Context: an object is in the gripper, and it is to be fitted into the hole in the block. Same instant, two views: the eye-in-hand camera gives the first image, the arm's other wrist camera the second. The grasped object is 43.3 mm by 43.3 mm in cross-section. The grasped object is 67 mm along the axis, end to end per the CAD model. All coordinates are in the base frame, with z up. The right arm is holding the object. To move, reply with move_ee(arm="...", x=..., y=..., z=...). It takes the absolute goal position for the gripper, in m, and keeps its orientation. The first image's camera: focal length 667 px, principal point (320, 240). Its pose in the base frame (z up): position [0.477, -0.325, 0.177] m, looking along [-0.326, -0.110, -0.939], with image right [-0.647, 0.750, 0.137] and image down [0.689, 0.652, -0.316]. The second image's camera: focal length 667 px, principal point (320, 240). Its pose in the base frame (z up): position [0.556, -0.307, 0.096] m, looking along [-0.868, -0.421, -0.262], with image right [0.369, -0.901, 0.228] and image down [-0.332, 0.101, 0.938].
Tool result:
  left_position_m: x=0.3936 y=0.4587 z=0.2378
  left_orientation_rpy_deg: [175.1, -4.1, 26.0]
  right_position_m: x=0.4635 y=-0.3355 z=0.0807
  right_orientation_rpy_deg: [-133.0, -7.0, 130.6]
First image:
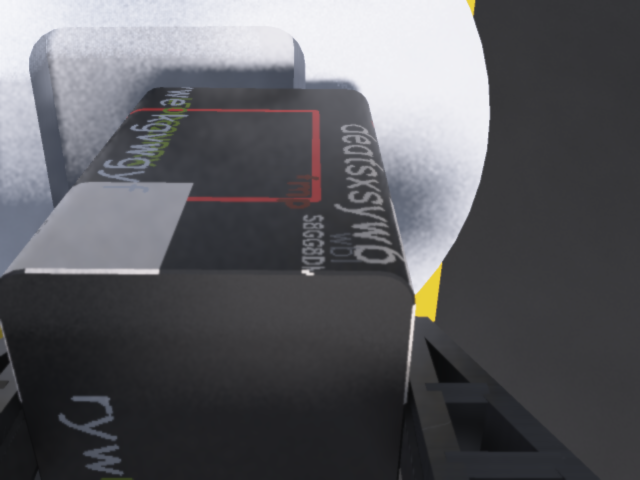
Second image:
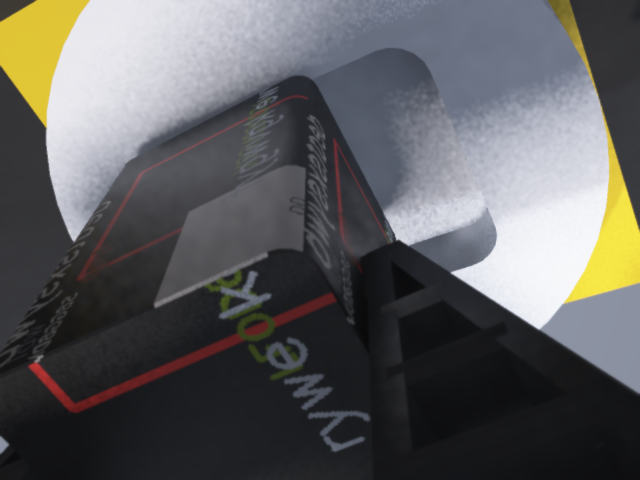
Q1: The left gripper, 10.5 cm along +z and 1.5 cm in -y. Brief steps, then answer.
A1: Now at x=0.3936 y=0.4587 z=0.2378
Move by x=0.0000 y=-0.0150 z=0.1050
x: 0.3936 + 0.0000 = 0.3936
y: 0.4587 - 0.0150 = 0.4437
z: 0.2378 + 0.1050 = 0.3428
=> move_ee(arm="left", x=0.3936, y=0.4437, z=0.3428)

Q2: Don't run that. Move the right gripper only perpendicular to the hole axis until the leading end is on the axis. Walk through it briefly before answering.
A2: Now at x=0.4635 y=-0.3355 z=0.0807
Move by x=0.0083 y=-0.0138 z=0.0046
x: 0.4635 + 0.0083 = 0.4718
y: -0.3355 - 0.0138 = -0.3493
z: 0.0807 + 0.0046 = 0.0853
=> move_ee(arm="right", x=0.4718, y=-0.3493, z=0.0853)
